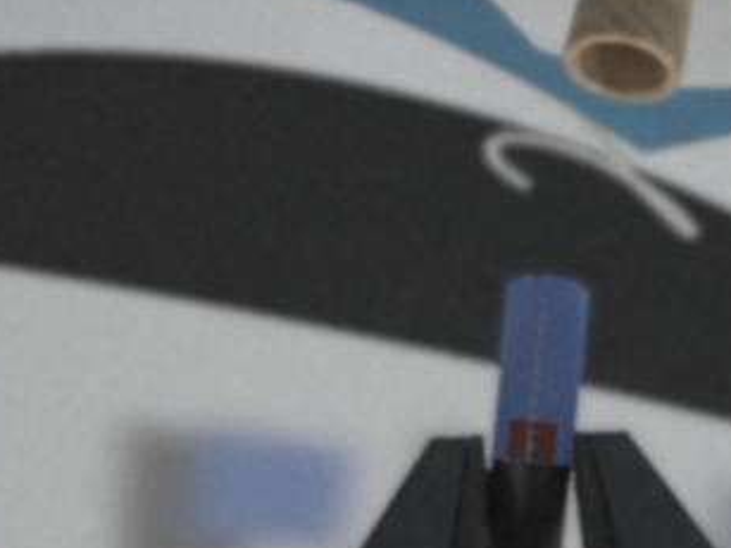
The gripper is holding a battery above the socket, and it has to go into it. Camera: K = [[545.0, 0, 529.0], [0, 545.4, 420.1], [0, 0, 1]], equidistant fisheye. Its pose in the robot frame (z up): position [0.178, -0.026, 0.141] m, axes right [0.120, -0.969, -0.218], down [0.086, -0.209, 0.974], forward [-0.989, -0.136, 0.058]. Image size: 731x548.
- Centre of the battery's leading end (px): (548, 287)
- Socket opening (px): (621, 71)
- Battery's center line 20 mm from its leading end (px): (533, 440)
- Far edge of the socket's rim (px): (615, 92)
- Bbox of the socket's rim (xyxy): [576, 44, 666, 95]
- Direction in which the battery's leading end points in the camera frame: [0.10, -0.99, 0.03]
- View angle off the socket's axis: 55°
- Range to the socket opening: 8.5 cm
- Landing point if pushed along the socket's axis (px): (598, 67)
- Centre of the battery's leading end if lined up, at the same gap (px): (573, 292)
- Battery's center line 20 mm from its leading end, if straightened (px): (515, 437)
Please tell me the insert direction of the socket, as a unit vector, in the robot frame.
[0.00, 0.00, -1.00]
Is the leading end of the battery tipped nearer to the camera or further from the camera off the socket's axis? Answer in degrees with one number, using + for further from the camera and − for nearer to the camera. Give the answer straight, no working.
5
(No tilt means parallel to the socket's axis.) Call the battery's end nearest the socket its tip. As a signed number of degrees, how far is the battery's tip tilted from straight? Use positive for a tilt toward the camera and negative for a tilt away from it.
-5°
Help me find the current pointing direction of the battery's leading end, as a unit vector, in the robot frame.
[-0.11, 0.11, -0.99]
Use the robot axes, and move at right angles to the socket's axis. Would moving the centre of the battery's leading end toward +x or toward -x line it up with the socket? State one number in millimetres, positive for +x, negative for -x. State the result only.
0.7
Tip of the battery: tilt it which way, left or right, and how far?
7° to the right
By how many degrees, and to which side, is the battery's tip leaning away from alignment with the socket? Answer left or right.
7 degrees, left
